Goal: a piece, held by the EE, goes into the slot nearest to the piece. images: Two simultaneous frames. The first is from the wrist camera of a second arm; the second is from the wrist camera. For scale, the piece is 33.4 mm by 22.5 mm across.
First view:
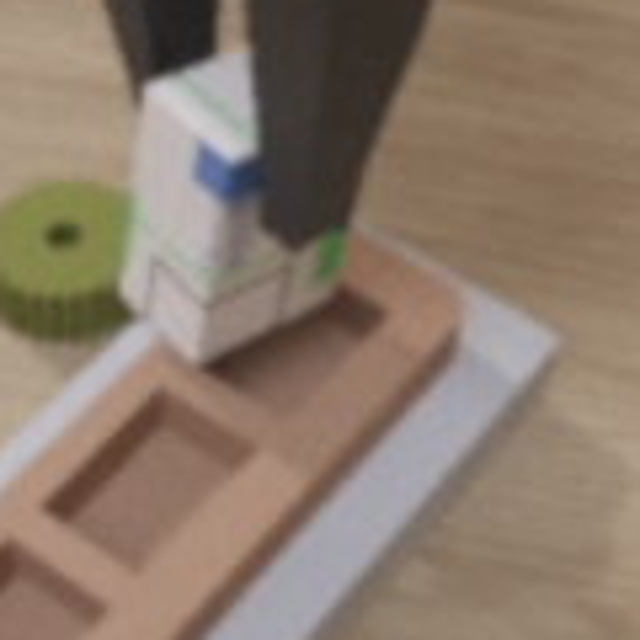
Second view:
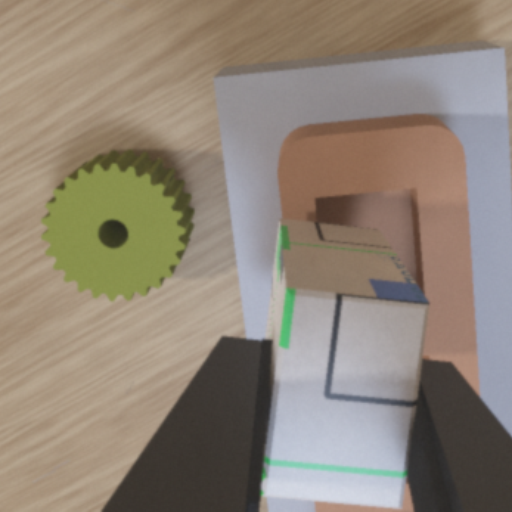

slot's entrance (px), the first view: (291, 335)
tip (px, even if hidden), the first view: (225, 297)
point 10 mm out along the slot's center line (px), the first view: (293, 301)
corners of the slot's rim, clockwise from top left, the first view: (186, 360), (295, 256), (392, 312), (286, 422)
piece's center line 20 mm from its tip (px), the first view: (240, 221)
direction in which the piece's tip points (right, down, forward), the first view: [-0.18, 0.48, 0.86]
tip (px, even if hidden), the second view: (320, 295)
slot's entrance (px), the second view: (371, 263)
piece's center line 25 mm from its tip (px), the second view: (330, 337)
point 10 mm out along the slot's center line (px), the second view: (376, 281)
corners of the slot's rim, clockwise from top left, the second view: (314, 197), (416, 187), (427, 326), (328, 335)
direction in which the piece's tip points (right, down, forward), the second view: [-0.04, -0.07, 1.00]
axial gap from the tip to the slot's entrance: 5.6 mm
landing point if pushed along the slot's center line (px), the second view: (319, 284)
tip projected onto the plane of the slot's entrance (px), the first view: (225, 316)

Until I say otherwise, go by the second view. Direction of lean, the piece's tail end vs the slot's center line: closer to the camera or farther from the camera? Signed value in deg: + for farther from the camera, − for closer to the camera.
-6.4

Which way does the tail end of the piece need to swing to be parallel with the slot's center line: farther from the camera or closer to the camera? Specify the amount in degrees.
6.4 deg farther

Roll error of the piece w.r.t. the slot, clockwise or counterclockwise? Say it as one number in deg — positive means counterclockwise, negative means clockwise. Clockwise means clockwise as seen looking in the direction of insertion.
-13.0

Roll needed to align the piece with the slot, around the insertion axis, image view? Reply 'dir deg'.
ccw 13.0

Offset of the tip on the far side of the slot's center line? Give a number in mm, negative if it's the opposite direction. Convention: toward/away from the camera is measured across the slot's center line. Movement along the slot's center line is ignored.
3.6

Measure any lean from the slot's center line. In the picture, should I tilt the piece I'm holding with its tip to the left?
No

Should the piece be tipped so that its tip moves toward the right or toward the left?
Its tip should move toward the right.
